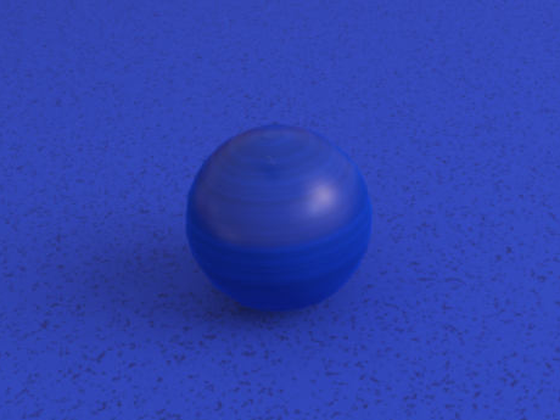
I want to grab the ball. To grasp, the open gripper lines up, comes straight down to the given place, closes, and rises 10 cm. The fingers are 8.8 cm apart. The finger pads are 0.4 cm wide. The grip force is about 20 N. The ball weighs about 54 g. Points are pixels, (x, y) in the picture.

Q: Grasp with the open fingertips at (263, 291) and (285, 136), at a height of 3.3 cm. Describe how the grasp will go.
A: It's held firmly, and lifts cleanly.
